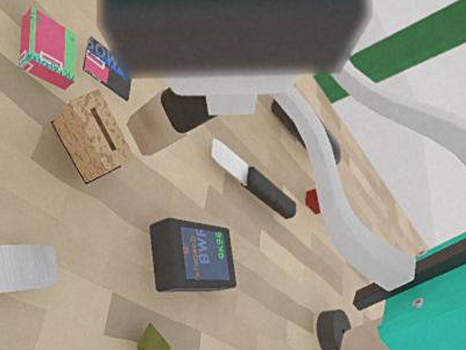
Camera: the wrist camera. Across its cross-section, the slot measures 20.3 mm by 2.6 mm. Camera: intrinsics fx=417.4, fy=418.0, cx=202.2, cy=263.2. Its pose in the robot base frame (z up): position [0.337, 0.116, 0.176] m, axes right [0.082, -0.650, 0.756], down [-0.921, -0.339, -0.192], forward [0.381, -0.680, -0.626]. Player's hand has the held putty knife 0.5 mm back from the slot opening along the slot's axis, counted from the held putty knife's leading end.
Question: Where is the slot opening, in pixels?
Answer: x=103, y=129
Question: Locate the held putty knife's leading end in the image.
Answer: x=135, y=140
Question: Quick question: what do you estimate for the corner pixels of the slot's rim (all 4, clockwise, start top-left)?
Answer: x=89, y=109, x=94, y=107, x=116, y=149, x=112, y=151
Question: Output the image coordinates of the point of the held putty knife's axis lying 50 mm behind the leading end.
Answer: x=186, y=105
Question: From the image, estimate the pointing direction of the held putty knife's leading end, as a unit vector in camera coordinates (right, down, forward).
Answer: [-0.52, 0.00, 0.86]
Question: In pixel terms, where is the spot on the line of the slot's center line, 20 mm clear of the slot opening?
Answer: x=119, y=116
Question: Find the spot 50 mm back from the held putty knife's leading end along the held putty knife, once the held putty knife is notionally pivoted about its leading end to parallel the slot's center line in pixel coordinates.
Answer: x=187, y=105
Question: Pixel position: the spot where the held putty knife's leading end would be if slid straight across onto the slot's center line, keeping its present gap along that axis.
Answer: x=103, y=129
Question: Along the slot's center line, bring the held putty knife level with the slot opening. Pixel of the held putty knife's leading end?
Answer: x=134, y=140
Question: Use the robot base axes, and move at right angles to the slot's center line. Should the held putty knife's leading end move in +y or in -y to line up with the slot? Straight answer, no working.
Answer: +y
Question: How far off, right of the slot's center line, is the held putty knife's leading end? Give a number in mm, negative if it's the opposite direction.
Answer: 15.3
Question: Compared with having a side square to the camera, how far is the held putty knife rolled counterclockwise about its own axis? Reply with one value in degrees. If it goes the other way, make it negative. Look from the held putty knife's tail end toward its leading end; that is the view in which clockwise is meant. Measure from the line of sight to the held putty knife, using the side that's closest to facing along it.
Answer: -7.6
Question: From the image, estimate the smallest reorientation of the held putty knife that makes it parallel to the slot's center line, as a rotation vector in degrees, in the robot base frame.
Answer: [1, 0, 0]
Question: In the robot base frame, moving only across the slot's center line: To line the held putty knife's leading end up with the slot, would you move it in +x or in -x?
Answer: -x
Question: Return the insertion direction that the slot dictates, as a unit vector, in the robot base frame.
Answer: [0.27, -0.24, -0.93]
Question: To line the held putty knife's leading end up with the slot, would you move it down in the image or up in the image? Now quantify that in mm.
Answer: Up, 2.5 mm
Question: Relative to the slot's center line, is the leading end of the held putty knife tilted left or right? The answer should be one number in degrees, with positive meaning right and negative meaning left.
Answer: 0.8
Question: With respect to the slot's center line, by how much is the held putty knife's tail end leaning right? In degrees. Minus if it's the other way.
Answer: -0.8
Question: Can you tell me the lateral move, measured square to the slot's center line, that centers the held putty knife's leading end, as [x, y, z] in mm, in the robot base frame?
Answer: [-1.8, 14.7, -4.2]
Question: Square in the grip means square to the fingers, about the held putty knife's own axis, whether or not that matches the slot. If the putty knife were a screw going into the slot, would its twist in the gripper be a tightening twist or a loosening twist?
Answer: It would be a loosening twist of 31.2 degrees.
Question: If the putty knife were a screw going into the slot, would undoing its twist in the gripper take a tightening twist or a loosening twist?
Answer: It would take a tightening twist of 31.2 degrees.
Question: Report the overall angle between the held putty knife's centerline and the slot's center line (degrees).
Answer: 0.8 degrees
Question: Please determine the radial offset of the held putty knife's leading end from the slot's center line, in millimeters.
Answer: 15.5 mm
